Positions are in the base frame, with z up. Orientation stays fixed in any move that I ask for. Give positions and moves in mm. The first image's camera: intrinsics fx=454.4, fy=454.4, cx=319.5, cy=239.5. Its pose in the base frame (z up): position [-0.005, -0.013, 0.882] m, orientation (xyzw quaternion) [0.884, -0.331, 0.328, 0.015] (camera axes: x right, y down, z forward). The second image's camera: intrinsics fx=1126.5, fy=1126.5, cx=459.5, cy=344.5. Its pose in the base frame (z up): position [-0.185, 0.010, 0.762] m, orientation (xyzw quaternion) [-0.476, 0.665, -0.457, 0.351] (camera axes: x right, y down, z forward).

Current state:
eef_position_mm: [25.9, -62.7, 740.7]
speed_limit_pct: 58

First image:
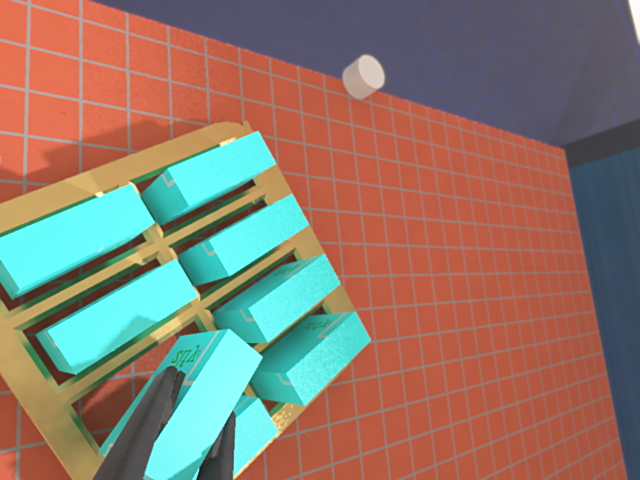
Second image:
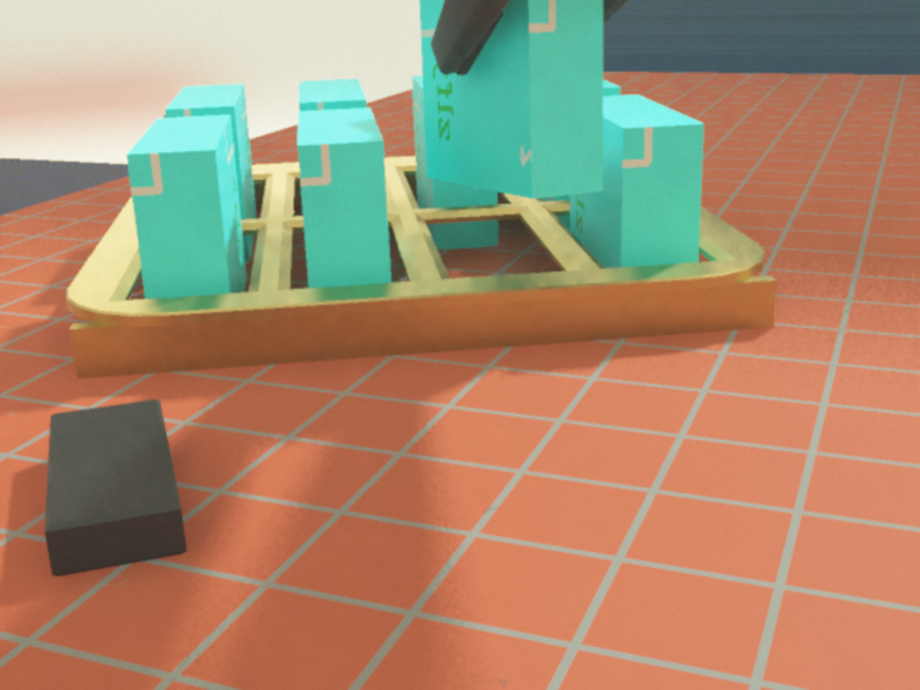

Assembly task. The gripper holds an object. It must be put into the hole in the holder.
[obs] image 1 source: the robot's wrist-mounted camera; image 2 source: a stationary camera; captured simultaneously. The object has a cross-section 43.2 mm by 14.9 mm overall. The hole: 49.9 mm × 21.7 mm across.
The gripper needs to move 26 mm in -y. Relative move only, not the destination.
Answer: [0.0, -26.0, 0.0]
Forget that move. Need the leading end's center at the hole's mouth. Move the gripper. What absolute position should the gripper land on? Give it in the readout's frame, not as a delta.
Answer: [30.6, -60.1, 728.9]
